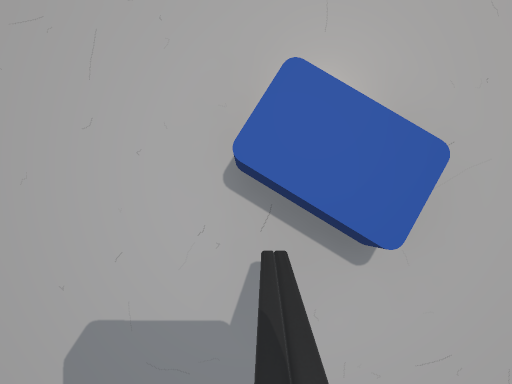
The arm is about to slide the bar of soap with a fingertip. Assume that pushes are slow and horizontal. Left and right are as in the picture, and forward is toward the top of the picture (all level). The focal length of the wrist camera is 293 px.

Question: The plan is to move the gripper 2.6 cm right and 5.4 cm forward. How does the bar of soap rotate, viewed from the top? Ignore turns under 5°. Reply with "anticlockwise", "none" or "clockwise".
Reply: clockwise

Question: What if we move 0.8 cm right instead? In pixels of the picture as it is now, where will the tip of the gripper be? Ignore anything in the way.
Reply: [291, 256]

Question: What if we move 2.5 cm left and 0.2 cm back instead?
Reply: [214, 262]

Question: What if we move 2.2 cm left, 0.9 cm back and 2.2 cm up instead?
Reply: [214, 291]

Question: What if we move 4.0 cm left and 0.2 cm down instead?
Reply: [179, 256]
